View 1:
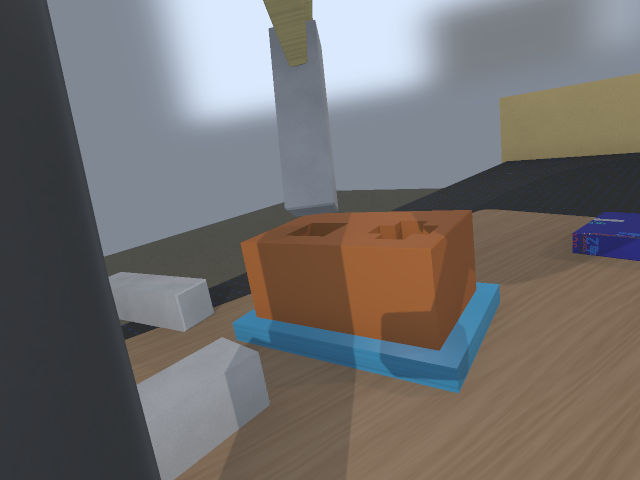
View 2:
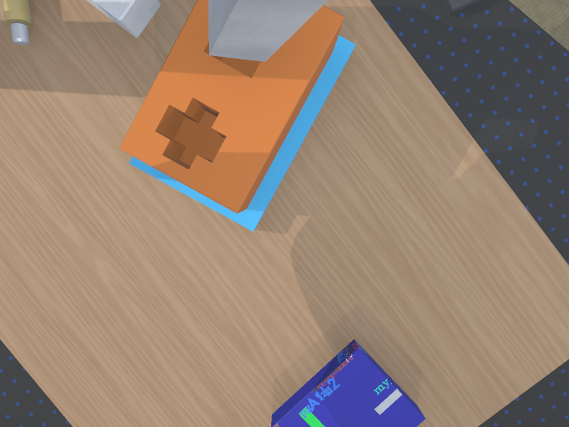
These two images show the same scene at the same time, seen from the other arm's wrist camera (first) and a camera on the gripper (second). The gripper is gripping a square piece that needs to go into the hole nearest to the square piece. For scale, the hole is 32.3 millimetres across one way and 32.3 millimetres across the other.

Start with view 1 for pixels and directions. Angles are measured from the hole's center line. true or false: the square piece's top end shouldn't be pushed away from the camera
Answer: true

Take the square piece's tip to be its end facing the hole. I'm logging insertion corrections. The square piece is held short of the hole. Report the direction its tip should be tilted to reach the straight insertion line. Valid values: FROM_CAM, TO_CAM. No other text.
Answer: FROM_CAM

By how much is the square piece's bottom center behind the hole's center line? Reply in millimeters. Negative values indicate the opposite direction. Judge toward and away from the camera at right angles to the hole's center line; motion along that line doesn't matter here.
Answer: -0.3

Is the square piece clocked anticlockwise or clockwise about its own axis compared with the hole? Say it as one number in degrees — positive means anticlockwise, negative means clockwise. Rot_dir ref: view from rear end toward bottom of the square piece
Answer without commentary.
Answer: 29

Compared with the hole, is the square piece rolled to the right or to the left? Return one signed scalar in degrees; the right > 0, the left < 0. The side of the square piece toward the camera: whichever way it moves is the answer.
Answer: 29

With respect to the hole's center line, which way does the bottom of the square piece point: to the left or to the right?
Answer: Left
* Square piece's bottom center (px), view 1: (313, 211)
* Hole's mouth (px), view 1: (317, 229)
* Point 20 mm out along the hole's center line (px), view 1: (312, 200)
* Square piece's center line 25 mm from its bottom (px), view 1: (309, 175)
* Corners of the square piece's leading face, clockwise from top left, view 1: (287, 210), (332, 204), (336, 211), (296, 216)
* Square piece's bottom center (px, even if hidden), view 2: (237, 29)
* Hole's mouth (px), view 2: (240, 40)
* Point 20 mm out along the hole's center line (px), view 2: (236, 25)
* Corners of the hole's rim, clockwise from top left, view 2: (229, 2), (278, 29), (251, 78), (203, 51)
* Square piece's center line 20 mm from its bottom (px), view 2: (246, 15)
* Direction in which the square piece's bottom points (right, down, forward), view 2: [-0.35, -0.07, 0.94]
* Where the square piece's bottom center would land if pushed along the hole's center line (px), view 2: (239, 38)
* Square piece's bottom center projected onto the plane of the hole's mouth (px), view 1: (316, 229)

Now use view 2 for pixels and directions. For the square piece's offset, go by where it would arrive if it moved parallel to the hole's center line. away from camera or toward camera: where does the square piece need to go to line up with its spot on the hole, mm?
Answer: toward camera, 1.0 mm

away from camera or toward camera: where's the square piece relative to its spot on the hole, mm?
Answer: away from camera, 1.0 mm
